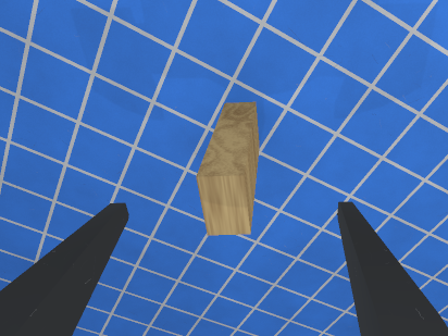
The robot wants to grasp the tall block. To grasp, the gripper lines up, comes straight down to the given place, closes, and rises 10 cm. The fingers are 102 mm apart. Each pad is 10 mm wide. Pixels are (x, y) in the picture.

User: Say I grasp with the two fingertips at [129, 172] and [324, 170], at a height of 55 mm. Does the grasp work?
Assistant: Yes
